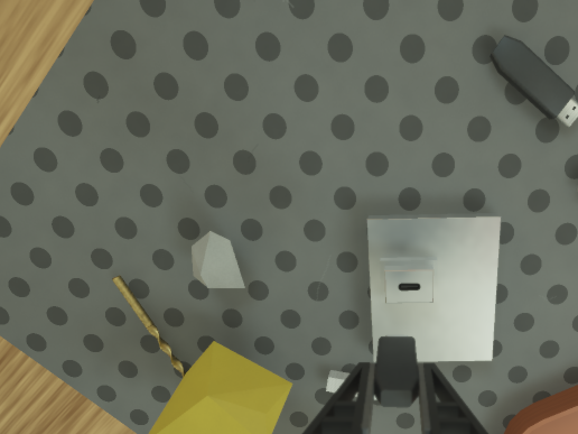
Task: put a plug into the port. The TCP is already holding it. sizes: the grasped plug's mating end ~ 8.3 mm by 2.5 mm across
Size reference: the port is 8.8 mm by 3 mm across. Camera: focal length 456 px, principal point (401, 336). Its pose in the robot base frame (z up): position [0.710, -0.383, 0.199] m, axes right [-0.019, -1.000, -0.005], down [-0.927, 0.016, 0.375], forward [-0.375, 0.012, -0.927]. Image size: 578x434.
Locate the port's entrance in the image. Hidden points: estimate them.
(409, 286)

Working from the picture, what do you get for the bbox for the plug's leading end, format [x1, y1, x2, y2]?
[384, 334, 409, 341]

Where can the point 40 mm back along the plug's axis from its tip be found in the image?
(396, 398)

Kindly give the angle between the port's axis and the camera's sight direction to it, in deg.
16°

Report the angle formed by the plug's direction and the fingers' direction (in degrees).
0°

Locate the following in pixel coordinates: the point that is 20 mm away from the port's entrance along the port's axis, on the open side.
(409, 302)

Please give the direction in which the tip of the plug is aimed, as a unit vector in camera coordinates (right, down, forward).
[-0.01, -0.37, 0.93]

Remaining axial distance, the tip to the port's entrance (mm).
33 mm

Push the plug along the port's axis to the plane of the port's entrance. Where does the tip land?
(398, 306)

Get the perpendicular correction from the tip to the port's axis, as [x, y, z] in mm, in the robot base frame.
[8.1, -4.6, 0.0]

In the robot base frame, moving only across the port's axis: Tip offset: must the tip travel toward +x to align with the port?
Yes

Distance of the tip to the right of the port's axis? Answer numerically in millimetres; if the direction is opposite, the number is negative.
-4

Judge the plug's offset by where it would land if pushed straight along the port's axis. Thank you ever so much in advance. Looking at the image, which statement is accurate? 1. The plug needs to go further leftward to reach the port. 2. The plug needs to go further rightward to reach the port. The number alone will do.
2

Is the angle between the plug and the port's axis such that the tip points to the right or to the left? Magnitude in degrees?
Left, 1°

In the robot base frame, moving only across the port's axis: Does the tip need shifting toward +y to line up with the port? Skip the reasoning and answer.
No

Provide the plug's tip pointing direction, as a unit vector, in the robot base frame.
[-0.01, 0.01, -1.00]

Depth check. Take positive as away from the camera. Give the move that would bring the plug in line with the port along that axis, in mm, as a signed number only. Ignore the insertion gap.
-8

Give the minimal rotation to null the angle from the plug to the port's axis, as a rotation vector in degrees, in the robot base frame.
[-1, 0, 0]
